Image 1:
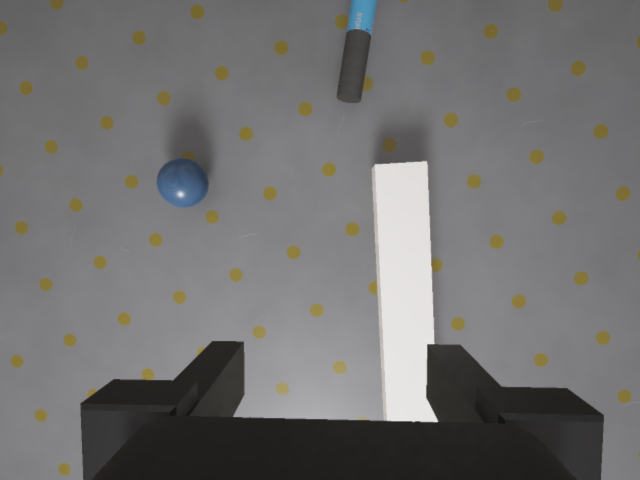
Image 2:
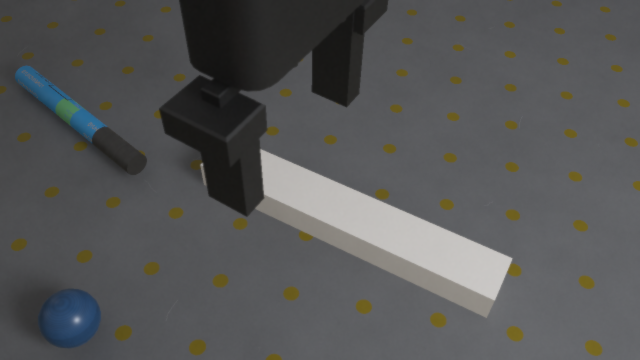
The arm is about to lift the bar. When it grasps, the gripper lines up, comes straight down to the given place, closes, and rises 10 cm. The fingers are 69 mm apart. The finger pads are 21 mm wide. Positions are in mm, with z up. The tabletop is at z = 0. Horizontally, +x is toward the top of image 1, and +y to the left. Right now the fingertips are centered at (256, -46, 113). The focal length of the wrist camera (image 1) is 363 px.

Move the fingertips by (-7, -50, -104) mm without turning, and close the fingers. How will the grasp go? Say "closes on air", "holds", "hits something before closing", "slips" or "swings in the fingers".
holds

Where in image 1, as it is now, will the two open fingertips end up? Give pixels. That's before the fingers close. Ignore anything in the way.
(358, 314) and (462, 315)

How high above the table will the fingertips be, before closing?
9 mm
